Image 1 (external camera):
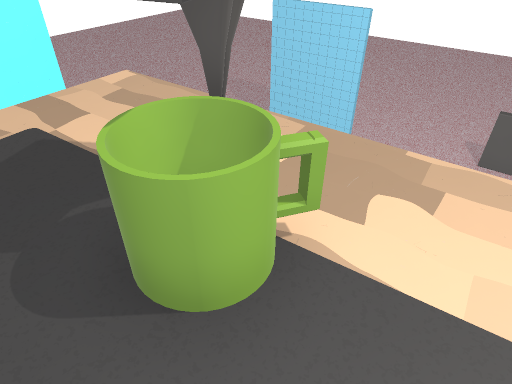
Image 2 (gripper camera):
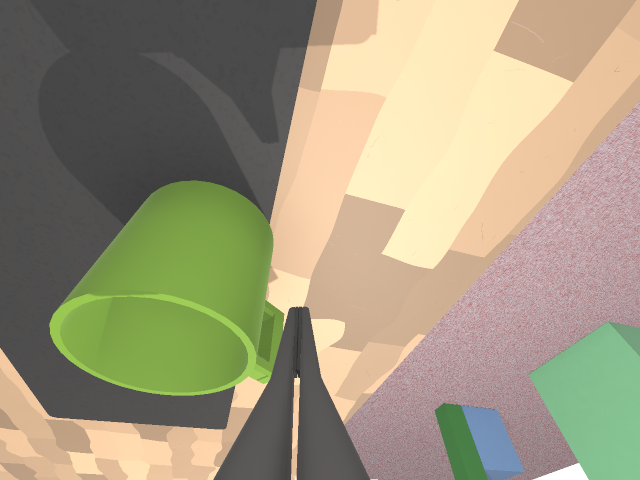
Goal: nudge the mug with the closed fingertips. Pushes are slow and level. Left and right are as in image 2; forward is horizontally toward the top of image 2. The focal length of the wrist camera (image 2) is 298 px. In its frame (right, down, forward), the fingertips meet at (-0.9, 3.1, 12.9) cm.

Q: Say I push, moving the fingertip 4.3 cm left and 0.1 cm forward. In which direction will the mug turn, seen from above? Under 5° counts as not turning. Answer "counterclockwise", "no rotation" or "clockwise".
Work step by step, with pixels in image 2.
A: The push goes from (299, 310) to (198, 311).
In image 2, it goes mostly left.
The center of mass is at (201, 281). Projected to the push's height, it's at (180, 336).
The push's line passes above the center of mass.
Pushing left, above the center of mass, turns it counterclockwise.
Answer: counterclockwise

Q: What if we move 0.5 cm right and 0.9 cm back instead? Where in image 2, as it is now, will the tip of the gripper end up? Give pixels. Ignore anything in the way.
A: (312, 322)

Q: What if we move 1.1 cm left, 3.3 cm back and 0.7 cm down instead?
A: (280, 339)

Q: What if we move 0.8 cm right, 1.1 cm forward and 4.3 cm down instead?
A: (315, 230)
